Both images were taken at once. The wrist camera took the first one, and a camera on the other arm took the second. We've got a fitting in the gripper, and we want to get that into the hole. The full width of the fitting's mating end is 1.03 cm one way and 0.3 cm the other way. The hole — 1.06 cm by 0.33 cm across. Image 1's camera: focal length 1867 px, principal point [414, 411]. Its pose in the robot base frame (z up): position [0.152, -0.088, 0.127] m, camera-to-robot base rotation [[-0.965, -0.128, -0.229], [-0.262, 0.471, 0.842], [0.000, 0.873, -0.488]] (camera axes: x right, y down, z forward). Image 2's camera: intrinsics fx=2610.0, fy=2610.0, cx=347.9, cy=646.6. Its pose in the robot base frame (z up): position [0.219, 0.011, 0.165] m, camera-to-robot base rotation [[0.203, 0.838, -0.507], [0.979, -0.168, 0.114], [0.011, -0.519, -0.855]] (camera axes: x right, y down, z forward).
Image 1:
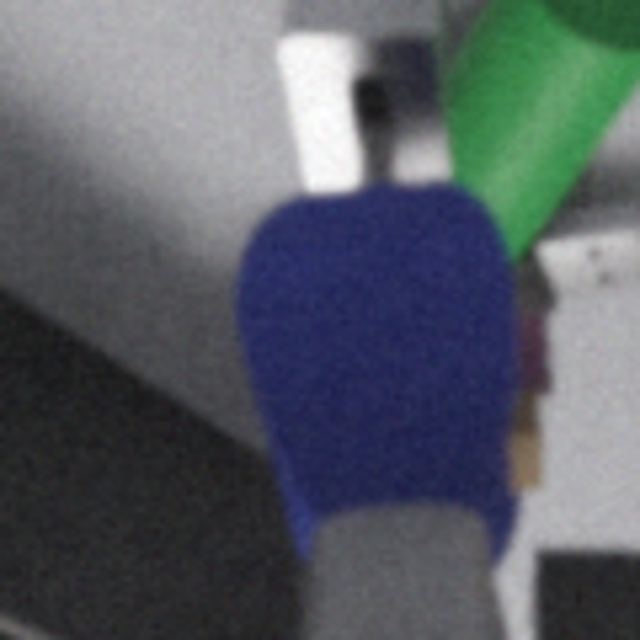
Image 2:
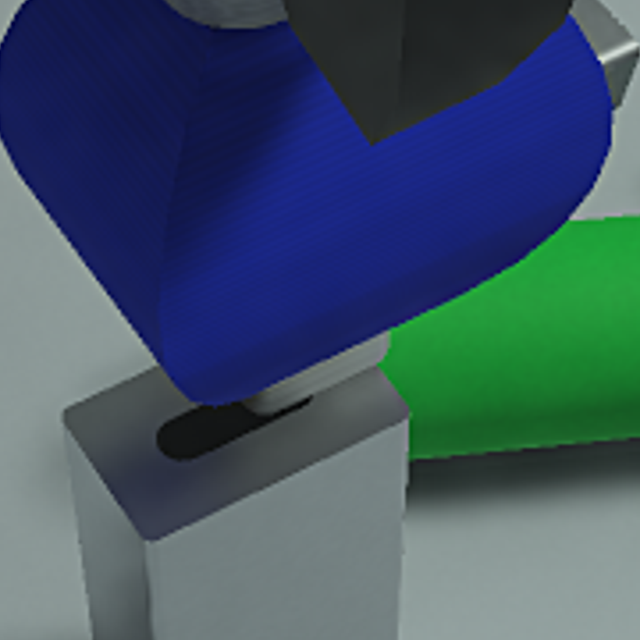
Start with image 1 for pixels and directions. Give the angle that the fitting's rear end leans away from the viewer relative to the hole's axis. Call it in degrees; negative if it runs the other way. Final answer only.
-0.5
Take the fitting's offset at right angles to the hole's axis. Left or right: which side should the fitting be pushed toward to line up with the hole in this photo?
left
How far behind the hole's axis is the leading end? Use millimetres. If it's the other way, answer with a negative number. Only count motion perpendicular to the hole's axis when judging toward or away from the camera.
5.6
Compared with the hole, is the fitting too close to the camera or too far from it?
Too far
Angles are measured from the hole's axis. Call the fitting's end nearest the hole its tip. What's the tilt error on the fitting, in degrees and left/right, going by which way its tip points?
3.4° left
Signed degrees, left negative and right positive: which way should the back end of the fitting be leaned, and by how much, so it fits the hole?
-3.4°
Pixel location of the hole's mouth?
[369, 116]
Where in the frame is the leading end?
[376, 162]
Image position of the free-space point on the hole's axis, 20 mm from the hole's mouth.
[366, 336]
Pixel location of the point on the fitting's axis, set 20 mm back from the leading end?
[390, 376]
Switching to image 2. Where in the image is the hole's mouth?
[235, 413]
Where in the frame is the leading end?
[314, 373]
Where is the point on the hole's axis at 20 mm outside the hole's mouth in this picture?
[226, 194]
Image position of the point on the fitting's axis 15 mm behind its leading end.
[305, 201]
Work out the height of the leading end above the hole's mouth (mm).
0.2
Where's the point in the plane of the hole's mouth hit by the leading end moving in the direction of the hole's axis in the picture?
[314, 375]
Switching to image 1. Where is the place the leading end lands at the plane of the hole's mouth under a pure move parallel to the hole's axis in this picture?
[376, 160]
